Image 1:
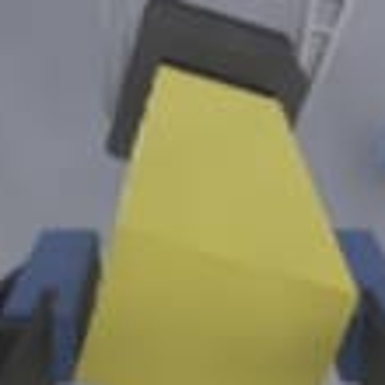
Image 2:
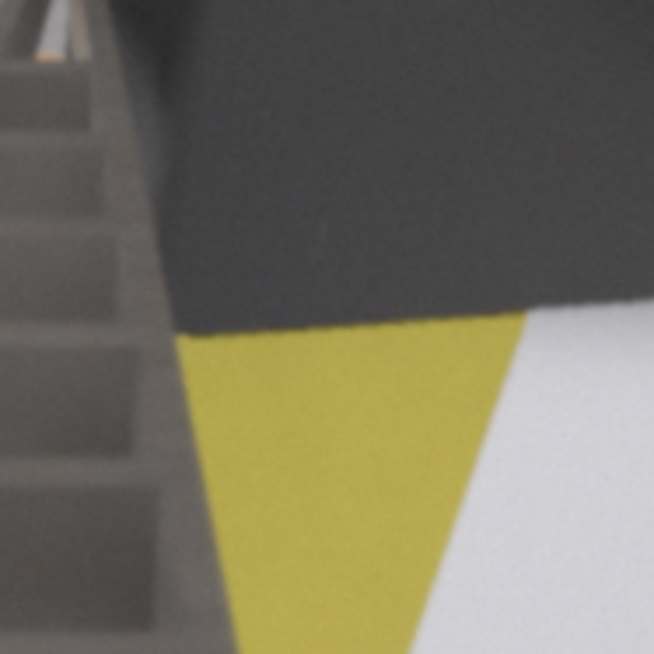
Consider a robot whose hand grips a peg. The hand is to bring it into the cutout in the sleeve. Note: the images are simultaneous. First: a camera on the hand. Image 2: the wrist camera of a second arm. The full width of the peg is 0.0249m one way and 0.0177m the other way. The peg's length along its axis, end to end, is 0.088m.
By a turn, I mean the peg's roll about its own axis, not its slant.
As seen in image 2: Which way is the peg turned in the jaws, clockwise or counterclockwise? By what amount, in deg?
18° counterclockwise
